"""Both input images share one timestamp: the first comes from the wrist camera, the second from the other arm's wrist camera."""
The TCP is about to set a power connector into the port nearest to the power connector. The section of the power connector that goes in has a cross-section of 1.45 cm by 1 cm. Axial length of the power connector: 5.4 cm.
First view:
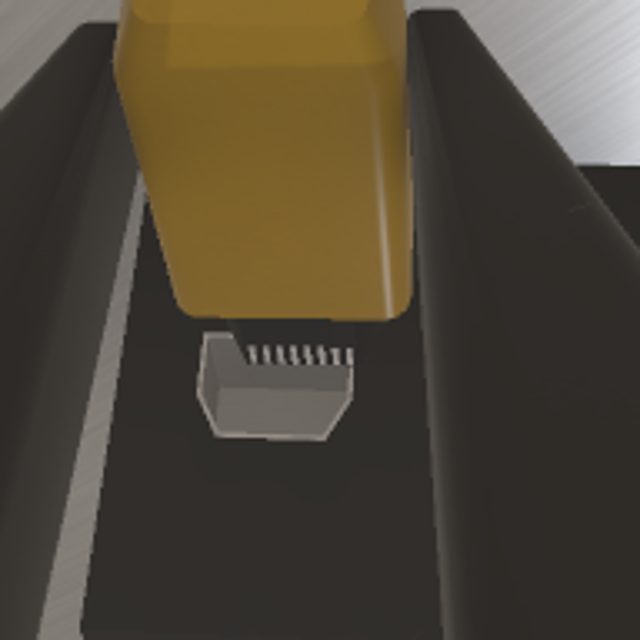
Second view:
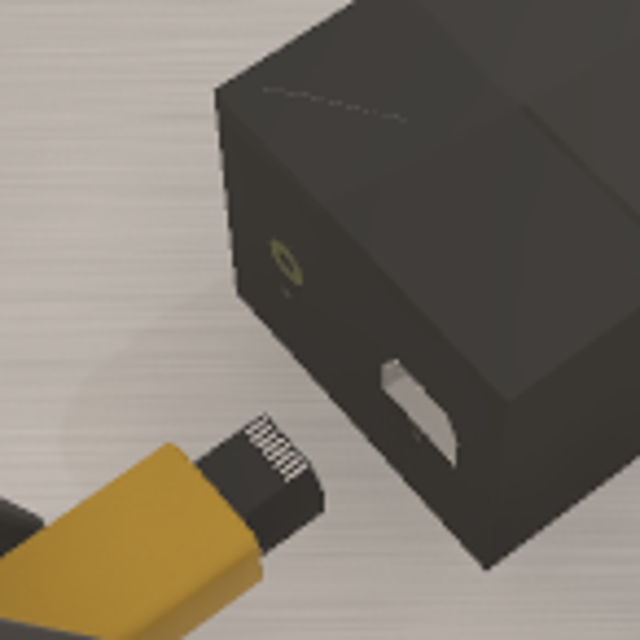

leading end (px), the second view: (291, 457)
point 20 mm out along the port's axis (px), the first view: (259, 295)
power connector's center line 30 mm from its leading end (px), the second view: (110, 586)
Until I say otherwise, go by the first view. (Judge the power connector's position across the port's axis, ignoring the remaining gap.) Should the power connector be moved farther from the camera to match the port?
Yes
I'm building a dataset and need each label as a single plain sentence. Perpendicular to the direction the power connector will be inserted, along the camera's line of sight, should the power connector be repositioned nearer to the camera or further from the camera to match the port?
It should be repositioned further from the camera.
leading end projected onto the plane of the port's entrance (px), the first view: (317, 400)
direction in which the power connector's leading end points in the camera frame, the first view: [0.03, 0.60, 0.80]
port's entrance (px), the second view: (420, 407)
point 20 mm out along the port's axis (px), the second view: (305, 489)
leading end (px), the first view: (306, 316)
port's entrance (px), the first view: (275, 386)
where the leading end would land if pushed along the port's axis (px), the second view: (399, 380)
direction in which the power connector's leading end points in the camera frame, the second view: [0.78, -0.56, 0.28]
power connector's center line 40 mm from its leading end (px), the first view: (270, 75)
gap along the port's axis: 19 mm
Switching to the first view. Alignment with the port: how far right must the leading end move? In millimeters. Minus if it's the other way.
-4
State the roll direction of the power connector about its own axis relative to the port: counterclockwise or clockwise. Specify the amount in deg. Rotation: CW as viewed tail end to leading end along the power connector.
counterclockwise, 1.0 degrees
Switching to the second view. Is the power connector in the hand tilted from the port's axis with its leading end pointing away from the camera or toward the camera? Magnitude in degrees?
away, 0.3 degrees
